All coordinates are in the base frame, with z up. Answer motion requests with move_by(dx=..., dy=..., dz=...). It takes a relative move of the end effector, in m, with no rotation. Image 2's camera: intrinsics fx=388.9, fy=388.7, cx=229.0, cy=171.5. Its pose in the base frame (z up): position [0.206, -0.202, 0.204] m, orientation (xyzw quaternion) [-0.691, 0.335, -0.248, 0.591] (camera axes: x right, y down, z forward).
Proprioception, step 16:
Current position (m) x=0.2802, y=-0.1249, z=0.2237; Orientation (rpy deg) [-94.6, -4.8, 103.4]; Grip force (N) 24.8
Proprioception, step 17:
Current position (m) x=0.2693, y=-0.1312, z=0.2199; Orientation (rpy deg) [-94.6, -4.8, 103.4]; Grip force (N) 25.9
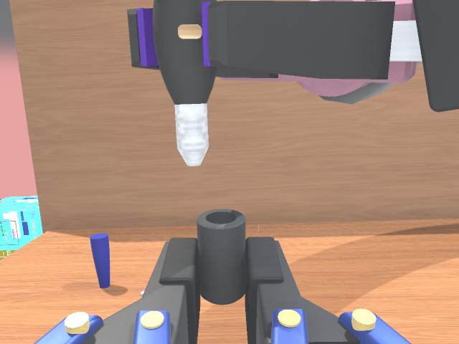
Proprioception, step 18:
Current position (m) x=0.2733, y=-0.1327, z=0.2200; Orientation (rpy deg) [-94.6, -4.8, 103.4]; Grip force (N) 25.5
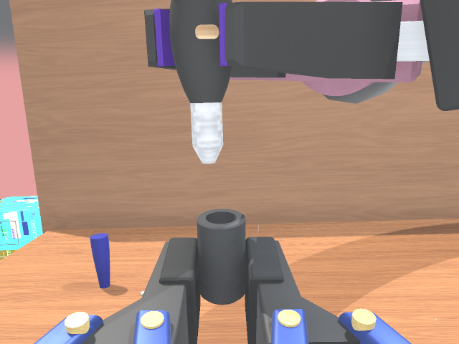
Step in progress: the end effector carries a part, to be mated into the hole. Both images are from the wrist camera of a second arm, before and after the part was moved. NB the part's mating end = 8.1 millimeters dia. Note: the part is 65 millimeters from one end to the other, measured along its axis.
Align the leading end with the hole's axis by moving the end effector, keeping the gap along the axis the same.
move_by(dx=0.0016, dy=-0.0025, dz=-0.0002)
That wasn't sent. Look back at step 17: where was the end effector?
x=0.2693, y=-0.1312, z=0.2199
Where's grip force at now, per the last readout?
25.5 N
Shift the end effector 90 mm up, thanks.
move_by(dx=0.0000, dy=0.0000, dz=0.0900)
